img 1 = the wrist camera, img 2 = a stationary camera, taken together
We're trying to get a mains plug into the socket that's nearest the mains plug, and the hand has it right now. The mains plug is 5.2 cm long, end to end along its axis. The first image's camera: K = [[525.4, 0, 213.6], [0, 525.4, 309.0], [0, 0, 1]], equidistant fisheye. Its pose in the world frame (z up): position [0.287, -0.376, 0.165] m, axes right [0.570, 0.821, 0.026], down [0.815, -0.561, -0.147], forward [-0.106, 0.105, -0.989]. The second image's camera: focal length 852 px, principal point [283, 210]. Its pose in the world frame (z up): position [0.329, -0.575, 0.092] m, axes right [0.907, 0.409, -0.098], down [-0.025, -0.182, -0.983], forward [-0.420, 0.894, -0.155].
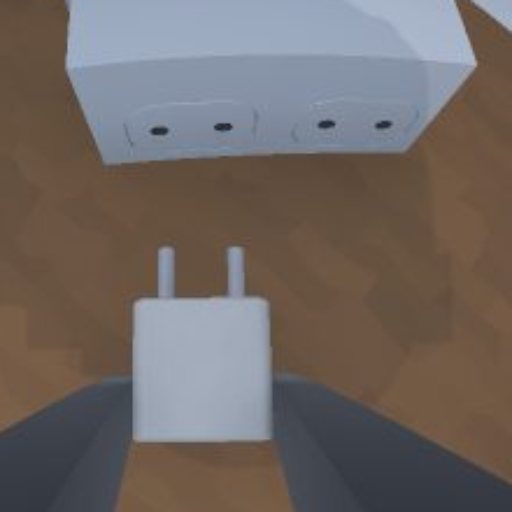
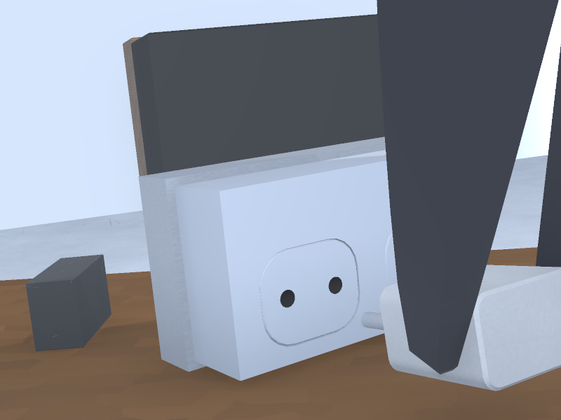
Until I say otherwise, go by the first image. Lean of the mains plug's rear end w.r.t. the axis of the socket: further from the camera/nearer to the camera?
nearer
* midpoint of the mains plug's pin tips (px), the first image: [200, 248]
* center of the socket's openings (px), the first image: [191, 128]
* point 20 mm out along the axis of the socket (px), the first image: [195, 190]
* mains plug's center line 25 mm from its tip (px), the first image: [201, 337]
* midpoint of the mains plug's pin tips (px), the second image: [393, 311]
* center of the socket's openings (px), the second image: [312, 291]
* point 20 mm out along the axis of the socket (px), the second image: [352, 301]
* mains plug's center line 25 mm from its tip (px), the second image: [454, 318]
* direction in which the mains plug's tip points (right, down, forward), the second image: [-0.51, 0.03, 0.86]
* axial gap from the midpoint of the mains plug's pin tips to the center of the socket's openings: 37.5 mm
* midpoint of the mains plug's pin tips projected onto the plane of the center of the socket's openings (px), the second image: [312, 291]
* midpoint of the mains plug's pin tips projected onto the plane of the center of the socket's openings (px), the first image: [192, 128]

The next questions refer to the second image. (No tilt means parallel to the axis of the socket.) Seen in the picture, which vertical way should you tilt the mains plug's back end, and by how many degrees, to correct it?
Down, 4.7°

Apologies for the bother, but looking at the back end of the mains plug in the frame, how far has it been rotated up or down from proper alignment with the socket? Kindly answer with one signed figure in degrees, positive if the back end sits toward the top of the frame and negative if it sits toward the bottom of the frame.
+4.7°
